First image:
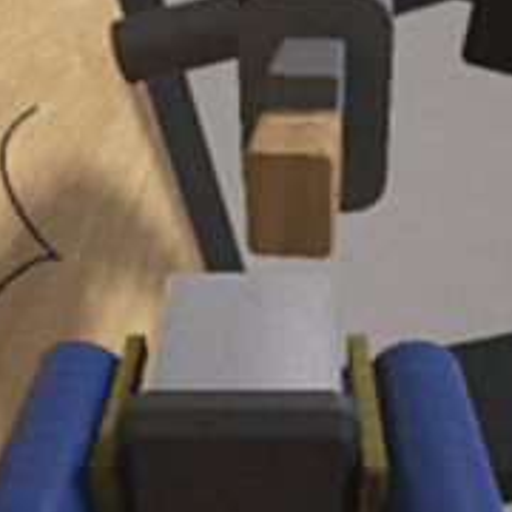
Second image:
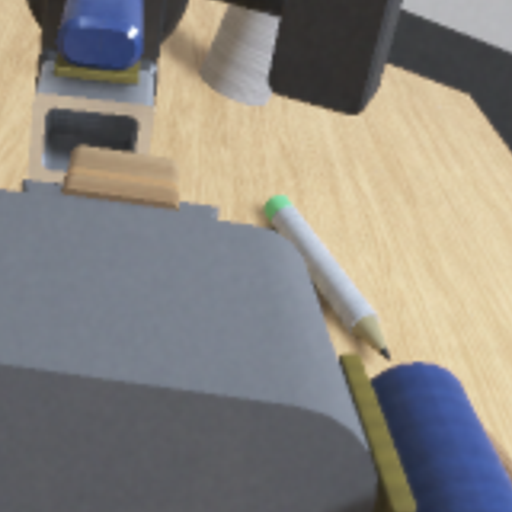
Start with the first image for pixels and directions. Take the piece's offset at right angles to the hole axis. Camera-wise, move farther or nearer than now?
Farther
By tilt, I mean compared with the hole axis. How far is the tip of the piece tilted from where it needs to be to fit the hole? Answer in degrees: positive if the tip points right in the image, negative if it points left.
-6.8°
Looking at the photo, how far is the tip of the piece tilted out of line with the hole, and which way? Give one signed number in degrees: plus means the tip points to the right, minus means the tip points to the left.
-6.8°
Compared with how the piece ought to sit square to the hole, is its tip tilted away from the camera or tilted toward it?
Toward it
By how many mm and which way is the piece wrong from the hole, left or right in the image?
5.0 mm right
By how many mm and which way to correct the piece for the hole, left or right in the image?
5.0 mm left
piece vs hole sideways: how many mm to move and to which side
5.0 mm, left
